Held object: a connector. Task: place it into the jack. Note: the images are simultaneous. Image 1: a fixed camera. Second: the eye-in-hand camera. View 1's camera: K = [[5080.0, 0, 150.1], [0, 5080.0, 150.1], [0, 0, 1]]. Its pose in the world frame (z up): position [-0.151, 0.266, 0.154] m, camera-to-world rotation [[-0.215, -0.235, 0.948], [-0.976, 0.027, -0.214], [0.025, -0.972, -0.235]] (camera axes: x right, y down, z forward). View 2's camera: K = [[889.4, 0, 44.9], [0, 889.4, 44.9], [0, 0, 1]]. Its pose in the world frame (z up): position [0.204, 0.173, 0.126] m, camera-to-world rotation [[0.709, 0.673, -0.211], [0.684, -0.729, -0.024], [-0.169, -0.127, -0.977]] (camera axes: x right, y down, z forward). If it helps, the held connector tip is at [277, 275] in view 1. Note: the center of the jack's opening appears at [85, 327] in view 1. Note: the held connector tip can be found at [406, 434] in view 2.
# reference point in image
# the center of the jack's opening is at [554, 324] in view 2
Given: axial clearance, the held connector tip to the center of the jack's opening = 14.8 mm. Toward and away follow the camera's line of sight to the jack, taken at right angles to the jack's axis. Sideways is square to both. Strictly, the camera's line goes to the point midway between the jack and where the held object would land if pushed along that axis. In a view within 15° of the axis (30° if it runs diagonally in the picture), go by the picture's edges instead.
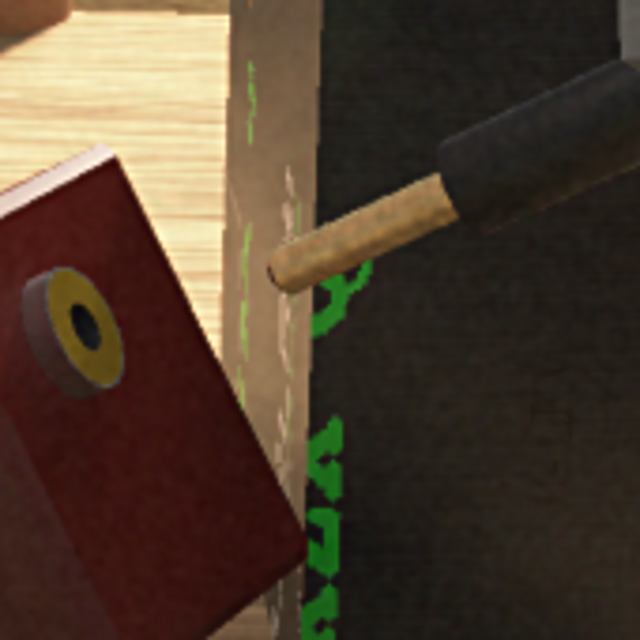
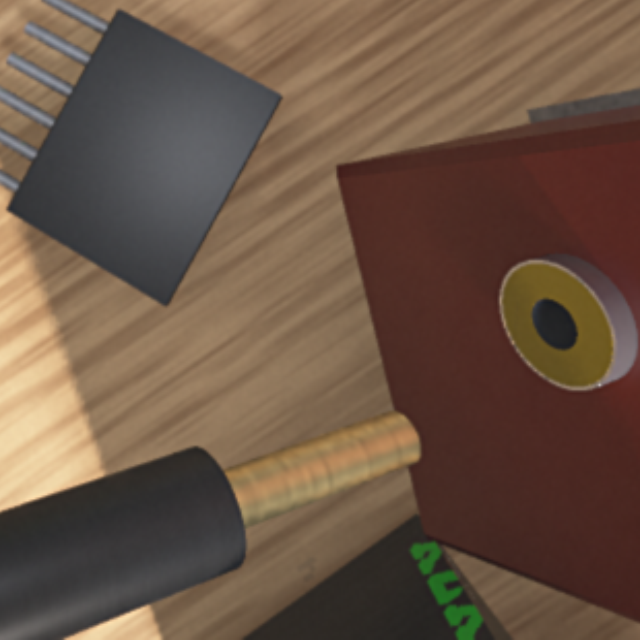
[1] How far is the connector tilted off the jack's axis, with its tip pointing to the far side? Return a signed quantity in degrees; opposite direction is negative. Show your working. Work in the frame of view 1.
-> Tip at [277, 275]
30 mm back along its center line: [595, 127]
If it were straight, that would be at [595, 127]
The difference has a component of 0.0 px to the far side
At about 4.66 px/mm, that's 0.0 / 4.66 = 0.0 mm
Its back end leans asin(0.0 / 30) = 0° that way
Answer: 0
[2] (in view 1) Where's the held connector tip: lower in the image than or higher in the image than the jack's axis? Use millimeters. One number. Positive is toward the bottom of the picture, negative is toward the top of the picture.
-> +2.8
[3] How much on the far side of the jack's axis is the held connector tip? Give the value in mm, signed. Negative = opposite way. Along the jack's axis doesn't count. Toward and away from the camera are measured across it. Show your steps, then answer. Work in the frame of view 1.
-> View 1: tip at [277, 275], jack at [85, 327]
View 2: tip at [406, 434], jack at [554, 324]
Let g be the gap along the axis, d the offset away from view 1's camera, and s the offset downward in view 1
s ≈ 2.8 mm
In view 1 it looks 15.7 mm out along the axis: 0.89 g + 0.46 d = 15.7
In view 2 it looks 4.1 mm across the axis (down is positive): 0.93 d - 0.36 s = 4.1
Solving: g = 14.8 mm, d = 5.5 mm
Answer: +5.5
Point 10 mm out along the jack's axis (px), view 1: [186, 279]
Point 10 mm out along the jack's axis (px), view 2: [464, 354]
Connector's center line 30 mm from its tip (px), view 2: [58, 563]
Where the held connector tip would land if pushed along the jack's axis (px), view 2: [540, 385]
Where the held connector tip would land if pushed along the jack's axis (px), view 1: [127, 345]
